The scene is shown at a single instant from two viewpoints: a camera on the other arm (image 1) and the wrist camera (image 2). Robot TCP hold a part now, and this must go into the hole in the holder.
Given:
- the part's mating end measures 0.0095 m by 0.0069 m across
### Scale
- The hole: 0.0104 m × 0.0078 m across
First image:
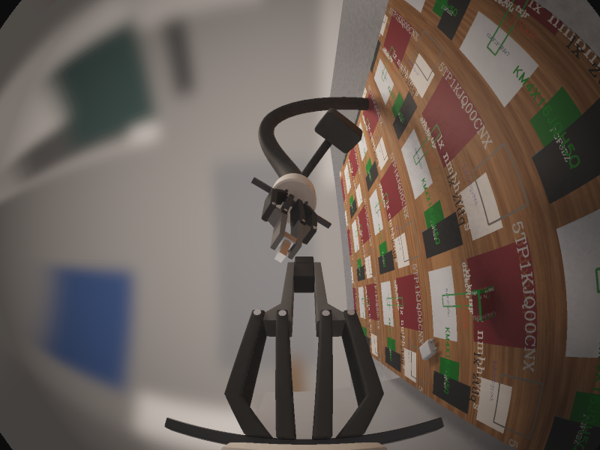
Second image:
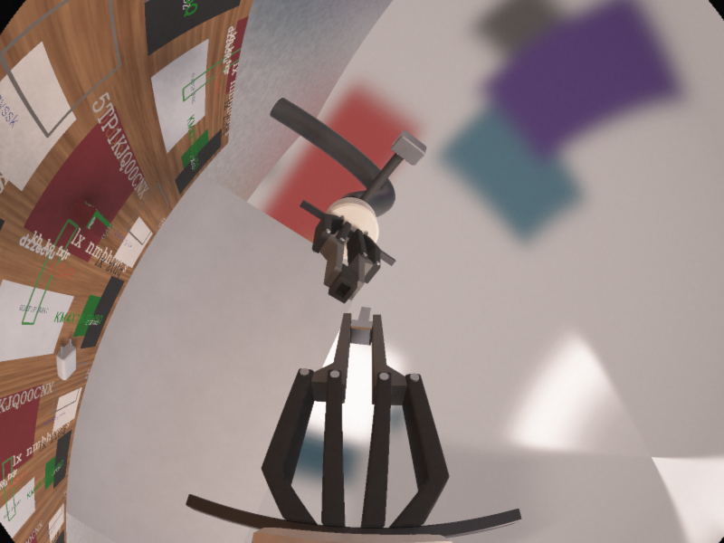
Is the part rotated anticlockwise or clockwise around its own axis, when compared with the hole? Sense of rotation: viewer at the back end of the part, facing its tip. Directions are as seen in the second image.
Anticlockwise

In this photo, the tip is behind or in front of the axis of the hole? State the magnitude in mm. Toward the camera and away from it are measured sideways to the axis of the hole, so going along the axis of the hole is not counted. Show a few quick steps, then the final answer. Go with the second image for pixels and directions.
The second image: tip at (366, 313), hole at (342, 290)
The first image: tip at (280, 257), hole at (304, 265)
Let g be the gap along the axis, d the offset away from the second image's camera, and s the offset to the right in the second image
s ≈ 17.3 mm
In the second image it looks 14.4 mm out along the axis: 0.49 g + 0.87 d - 0.08 s = 14.4
In the first image it looks 6.6 mm out along the axis: 0.62 g - 0.66 d + 0.43 s = 6.6
Solving: g = 11.2 mm, d = 11.8 mm
Answer: 11.8 mm behind

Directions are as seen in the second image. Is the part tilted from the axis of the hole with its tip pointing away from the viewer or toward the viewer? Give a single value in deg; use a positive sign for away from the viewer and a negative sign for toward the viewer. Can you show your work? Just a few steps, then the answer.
Tip at (366, 313)
30 mm back along its center line: (360, 335)
If it were straight, that would be at (367, 339)
The difference has a component of 3.3 px toward the viewer
At about 1.24 px/mm, that's 3.3 / 1.24 = 2.7 mm
Its back end leans asin(2.7 / 30) = 5° that way, so its tip points away from the viewer
Answer: +5

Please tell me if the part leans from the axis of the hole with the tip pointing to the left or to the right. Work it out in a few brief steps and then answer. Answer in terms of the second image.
Tip at (366, 313)
30 mm back along its center line: (360, 335)
If it were straight, that would be at (367, 339)
The difference has a component of 6.7 px to the left
At about 1.61 px/mm, that's 6.7 / 1.61 = 4.2 mm
Its back end leans asin(4.2 / 30) = 8° that way, so its tip points to the right
Answer: Right
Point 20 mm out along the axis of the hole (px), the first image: (304, 251)
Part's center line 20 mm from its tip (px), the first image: (285, 245)
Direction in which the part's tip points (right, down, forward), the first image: [-0.17, 0.49, -0.86]
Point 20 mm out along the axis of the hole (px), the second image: (341, 305)
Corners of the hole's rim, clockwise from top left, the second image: (341, 282), (351, 288), (343, 298), (334, 292)
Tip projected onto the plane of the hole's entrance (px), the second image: (365, 304)
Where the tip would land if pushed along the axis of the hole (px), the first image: (279, 265)
